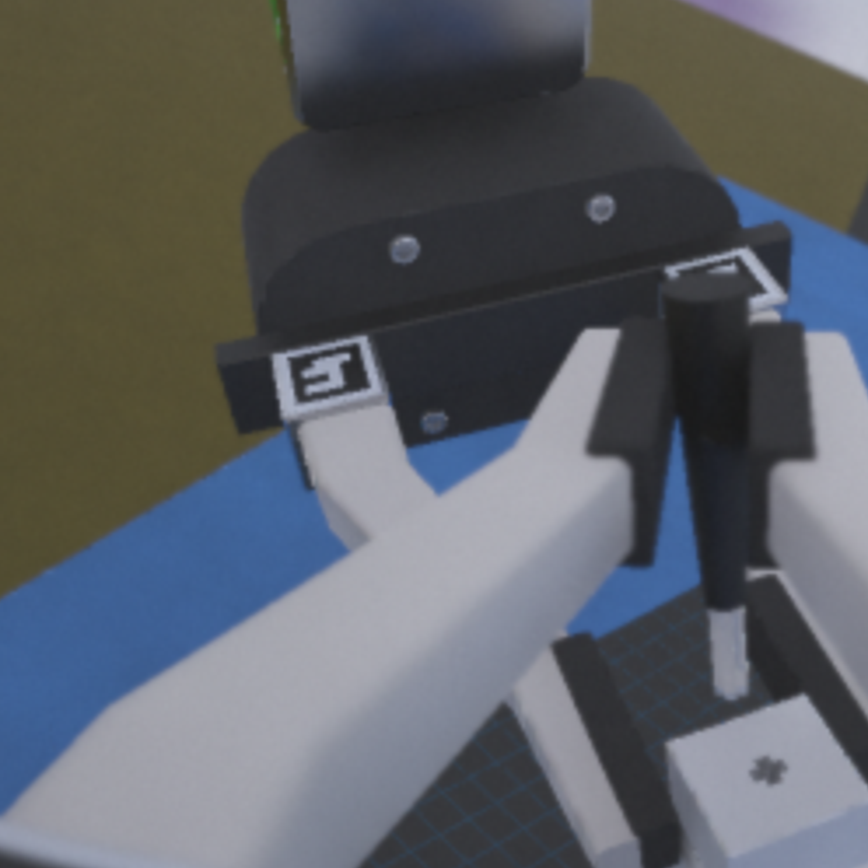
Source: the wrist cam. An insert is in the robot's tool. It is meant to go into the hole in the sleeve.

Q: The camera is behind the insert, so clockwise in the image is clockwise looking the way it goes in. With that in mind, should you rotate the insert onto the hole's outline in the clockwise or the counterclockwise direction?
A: Rotate it in the counterclockwise direction.

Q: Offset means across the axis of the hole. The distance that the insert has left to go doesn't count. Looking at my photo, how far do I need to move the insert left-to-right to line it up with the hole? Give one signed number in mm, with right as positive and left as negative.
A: +3.8 mm

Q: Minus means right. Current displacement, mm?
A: 3.8 mm

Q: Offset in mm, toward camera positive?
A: -9.3 mm

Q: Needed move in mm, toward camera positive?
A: 9.3 mm

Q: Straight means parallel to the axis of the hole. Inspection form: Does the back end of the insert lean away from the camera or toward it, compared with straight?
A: The back end leans 14° away from the camera.
